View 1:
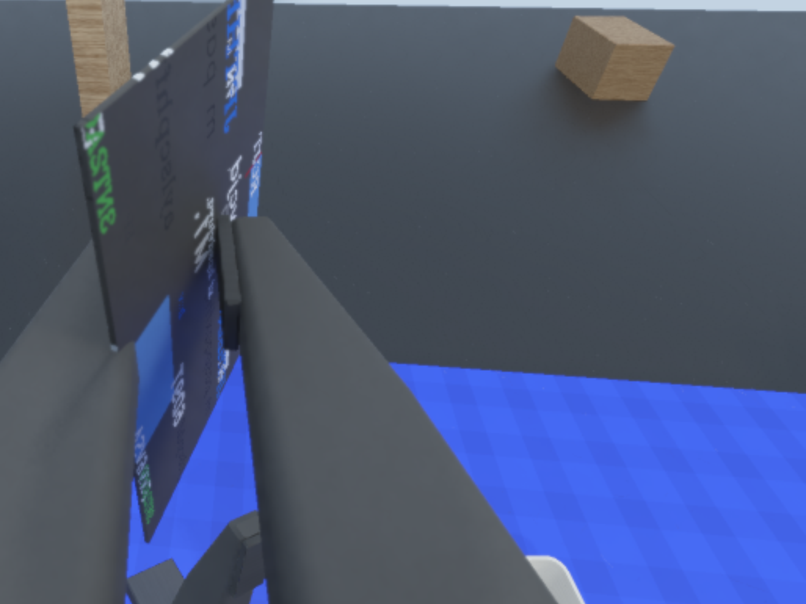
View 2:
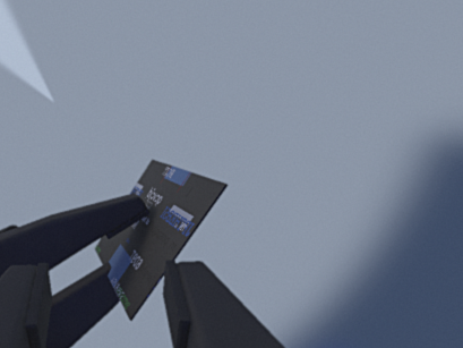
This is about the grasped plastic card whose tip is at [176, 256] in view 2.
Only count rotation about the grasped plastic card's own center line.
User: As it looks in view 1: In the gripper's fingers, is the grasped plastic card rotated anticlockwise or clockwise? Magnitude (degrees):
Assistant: 25° clockwise
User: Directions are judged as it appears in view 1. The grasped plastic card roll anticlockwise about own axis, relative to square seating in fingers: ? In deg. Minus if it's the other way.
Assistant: -25
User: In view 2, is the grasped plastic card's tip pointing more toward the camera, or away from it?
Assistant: Toward
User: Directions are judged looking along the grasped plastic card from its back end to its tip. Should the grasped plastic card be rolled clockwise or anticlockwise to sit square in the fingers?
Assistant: Anticlockwise
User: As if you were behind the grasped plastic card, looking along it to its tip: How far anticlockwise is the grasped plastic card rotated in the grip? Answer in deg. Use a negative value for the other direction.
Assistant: -25
